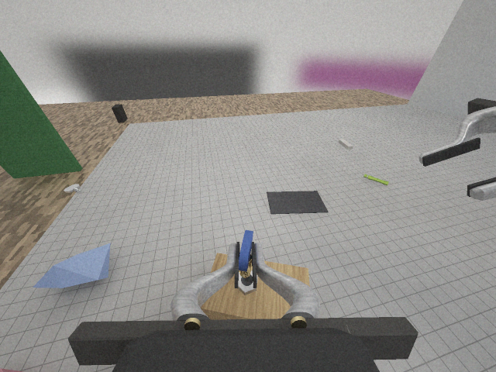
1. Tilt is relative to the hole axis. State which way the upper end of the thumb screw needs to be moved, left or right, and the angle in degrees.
Left, 2 degrees

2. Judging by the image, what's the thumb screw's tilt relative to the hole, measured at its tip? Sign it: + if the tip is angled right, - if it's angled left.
-2°

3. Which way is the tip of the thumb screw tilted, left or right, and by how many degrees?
Left, 2 degrees

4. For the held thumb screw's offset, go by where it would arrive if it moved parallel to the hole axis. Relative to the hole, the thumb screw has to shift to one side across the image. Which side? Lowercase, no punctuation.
right

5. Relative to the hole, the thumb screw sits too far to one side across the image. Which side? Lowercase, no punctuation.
left

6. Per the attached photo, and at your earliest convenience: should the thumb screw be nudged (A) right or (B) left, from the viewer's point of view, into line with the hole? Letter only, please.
A
